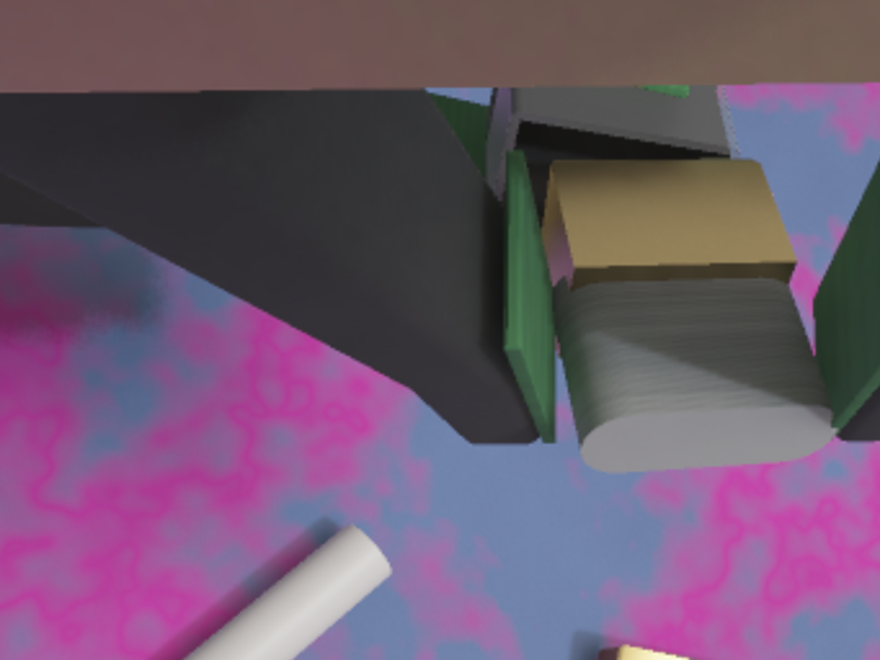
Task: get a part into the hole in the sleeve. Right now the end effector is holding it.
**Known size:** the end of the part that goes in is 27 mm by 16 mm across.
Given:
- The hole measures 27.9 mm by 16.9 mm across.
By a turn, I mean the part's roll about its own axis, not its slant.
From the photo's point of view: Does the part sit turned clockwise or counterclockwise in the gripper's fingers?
clockwise
